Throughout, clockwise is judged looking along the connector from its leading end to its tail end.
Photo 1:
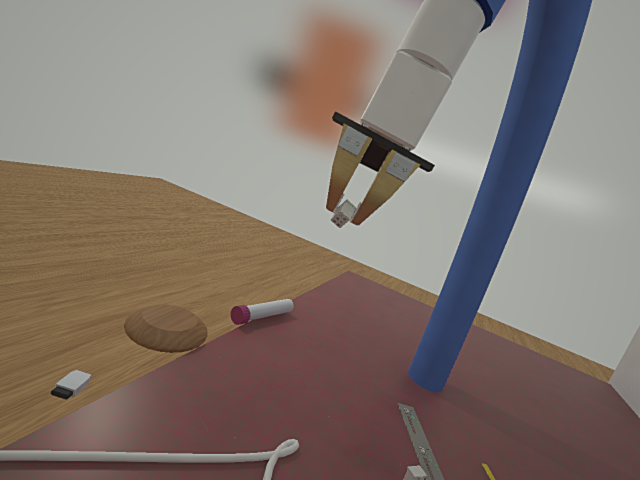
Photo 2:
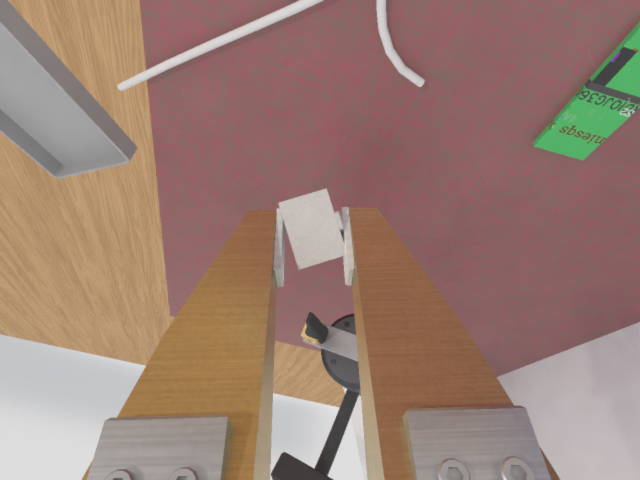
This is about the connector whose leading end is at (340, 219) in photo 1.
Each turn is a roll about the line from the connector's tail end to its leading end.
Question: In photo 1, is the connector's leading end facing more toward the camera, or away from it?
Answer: Toward
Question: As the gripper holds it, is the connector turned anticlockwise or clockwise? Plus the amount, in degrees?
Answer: Clockwise, 16 degrees
